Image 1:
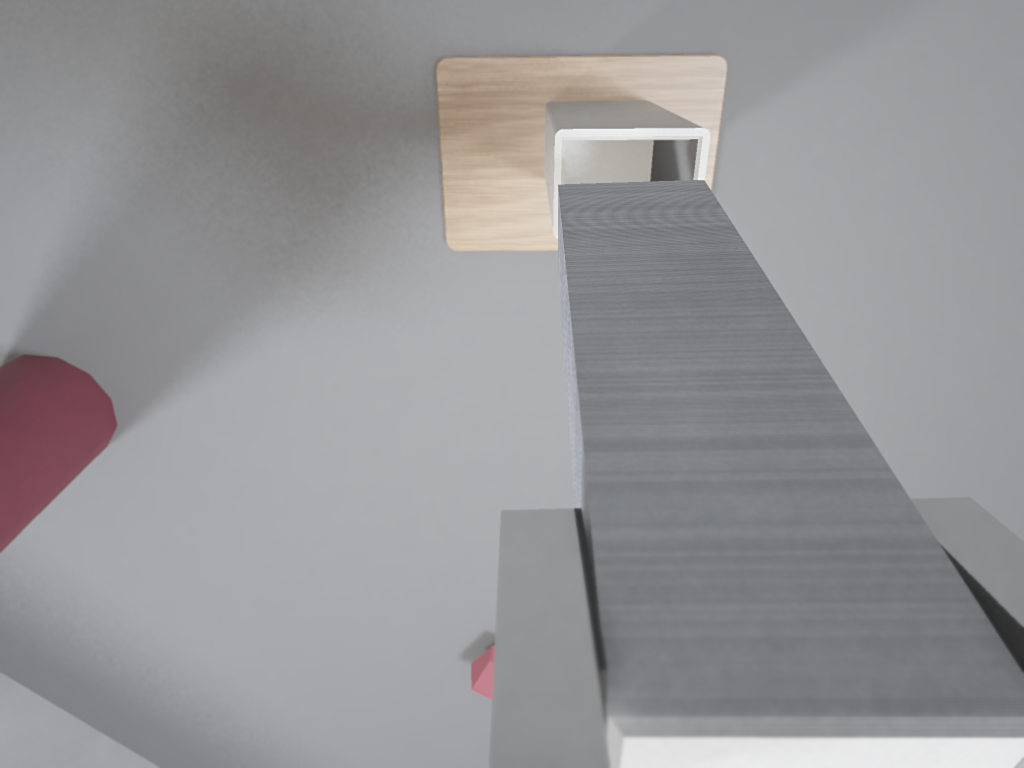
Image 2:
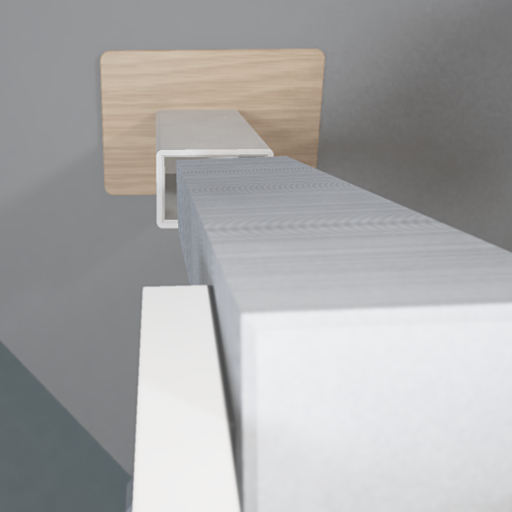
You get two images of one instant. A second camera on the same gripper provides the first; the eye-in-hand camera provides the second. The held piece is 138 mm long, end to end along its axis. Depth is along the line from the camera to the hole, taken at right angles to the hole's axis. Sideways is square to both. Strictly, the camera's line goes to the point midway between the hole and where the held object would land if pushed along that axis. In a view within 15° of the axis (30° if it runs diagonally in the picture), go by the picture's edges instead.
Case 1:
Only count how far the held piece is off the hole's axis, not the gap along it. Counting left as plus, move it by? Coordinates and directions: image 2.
5.2 mm
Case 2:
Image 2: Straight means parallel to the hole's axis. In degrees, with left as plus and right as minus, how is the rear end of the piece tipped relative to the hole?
-3.4°
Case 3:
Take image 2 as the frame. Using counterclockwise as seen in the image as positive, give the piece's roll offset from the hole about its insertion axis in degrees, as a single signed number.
1.6
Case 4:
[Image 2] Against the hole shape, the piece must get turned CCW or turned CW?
CW
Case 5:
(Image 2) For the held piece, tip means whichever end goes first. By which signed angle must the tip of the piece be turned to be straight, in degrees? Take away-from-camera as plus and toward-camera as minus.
-7.2°
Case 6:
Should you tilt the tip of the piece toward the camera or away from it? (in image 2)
toward
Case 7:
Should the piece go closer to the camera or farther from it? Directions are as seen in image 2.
Farther
